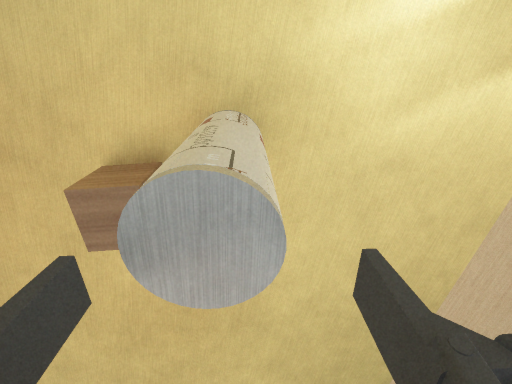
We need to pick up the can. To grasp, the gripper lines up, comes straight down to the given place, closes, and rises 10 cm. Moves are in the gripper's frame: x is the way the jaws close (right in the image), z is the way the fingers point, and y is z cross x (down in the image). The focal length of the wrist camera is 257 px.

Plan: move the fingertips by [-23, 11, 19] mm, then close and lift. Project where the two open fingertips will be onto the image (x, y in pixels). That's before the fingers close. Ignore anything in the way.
[62, 270] and [285, 264]

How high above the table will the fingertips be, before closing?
111 mm

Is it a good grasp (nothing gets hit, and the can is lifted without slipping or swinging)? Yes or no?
No
